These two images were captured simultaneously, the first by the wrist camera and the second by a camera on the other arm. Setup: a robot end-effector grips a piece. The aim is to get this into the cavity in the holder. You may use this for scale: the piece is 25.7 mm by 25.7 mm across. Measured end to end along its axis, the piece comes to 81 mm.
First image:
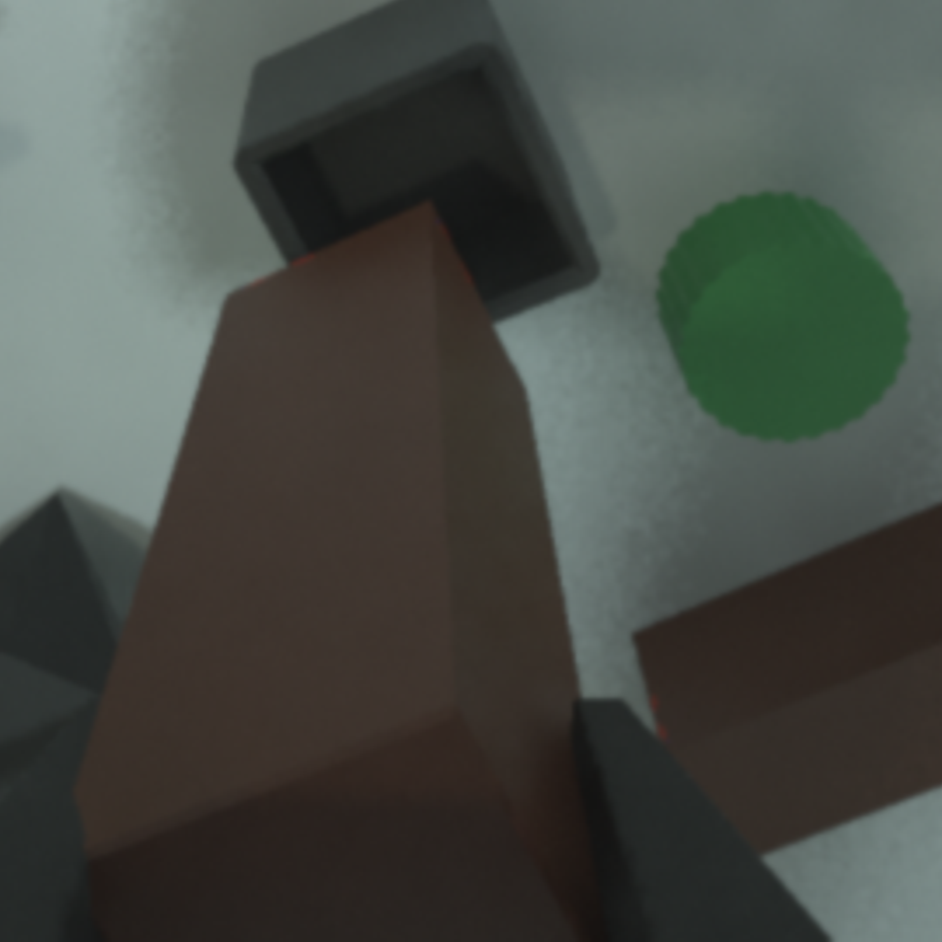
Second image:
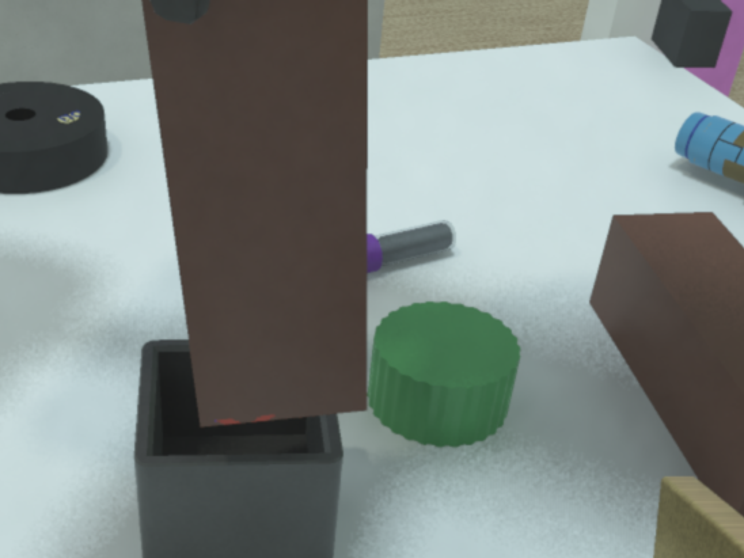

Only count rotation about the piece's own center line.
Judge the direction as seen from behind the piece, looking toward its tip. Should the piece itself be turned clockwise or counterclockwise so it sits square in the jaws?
clockwise
